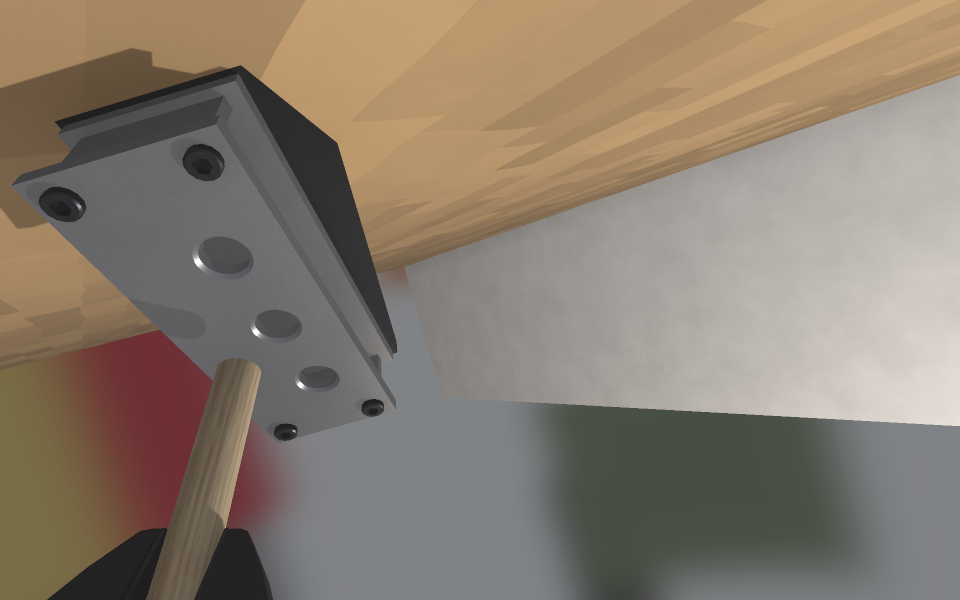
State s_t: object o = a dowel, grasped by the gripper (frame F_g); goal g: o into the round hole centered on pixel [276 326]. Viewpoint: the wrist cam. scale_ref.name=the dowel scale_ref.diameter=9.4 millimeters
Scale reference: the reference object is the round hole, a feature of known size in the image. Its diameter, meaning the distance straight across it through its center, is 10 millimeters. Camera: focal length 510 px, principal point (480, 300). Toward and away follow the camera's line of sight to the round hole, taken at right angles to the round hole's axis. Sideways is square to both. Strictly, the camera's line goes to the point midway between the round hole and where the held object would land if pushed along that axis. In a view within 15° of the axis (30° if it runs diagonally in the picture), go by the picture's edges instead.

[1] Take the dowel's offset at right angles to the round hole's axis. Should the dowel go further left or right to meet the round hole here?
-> right
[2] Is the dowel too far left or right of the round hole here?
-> left
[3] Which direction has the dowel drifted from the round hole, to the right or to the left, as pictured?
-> It has drifted to the left.
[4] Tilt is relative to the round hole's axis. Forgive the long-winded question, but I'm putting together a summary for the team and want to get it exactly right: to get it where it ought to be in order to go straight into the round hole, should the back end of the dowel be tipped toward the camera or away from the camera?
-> Toward
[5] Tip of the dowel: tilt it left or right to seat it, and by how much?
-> Left by 3°
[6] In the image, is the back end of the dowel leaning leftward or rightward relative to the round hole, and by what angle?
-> Leftward, 3°
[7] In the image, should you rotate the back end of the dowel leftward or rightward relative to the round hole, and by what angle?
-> Rightward, 3°
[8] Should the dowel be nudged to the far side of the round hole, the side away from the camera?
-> No
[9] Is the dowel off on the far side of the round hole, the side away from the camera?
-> Yes
